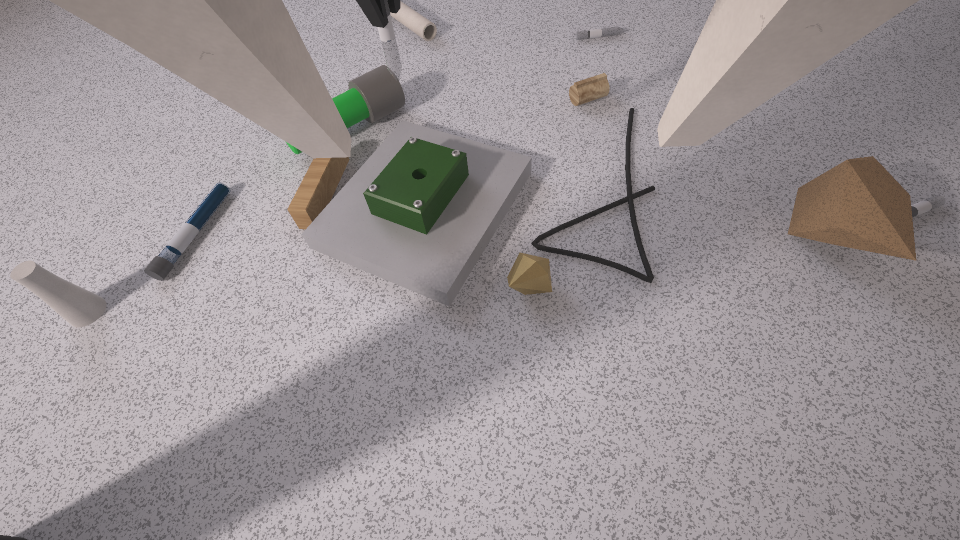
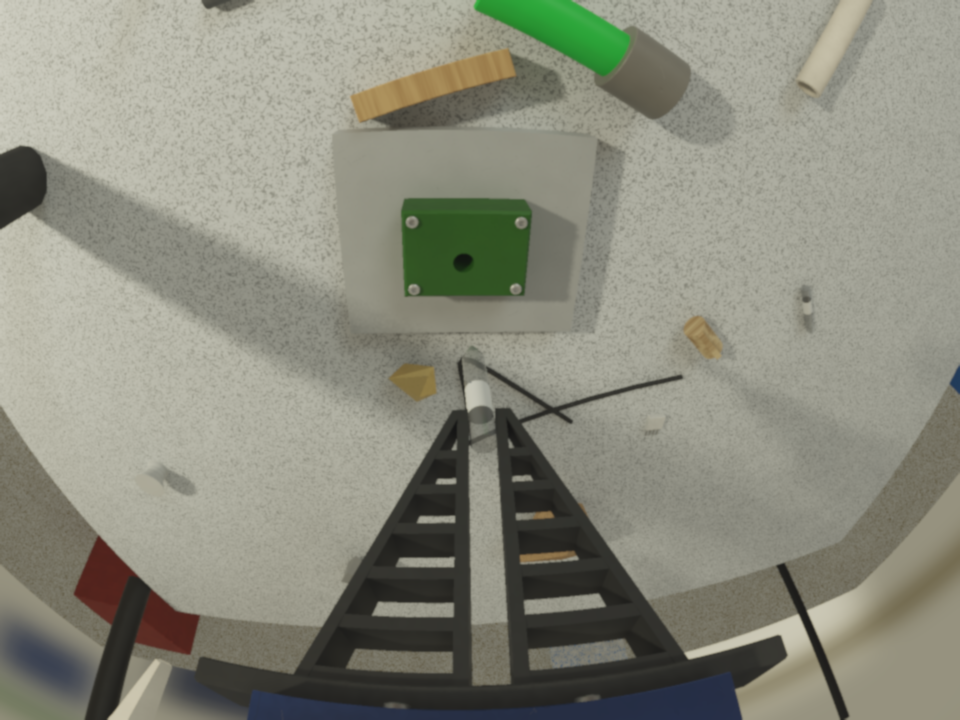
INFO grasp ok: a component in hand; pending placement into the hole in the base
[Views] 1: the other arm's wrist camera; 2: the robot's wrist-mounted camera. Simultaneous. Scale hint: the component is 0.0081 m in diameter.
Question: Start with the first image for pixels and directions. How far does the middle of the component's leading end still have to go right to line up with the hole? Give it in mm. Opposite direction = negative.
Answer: 0
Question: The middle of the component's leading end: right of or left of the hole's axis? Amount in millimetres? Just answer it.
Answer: 0 mm
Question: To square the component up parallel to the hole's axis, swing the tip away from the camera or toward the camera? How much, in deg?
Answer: 0°
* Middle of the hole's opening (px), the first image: [419, 173]
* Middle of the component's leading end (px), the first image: [397, 79]
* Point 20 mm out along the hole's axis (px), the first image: [414, 152]
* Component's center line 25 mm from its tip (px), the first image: [387, 37]
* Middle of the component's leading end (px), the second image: [471, 347]
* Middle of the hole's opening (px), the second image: [463, 263]
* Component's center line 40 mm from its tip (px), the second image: [481, 421]
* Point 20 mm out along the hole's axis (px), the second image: [465, 280]
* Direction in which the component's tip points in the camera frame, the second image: [-0.08, -0.58, 0.81]
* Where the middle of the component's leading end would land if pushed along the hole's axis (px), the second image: [462, 264]
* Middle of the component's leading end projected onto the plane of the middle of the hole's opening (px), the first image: [420, 174]
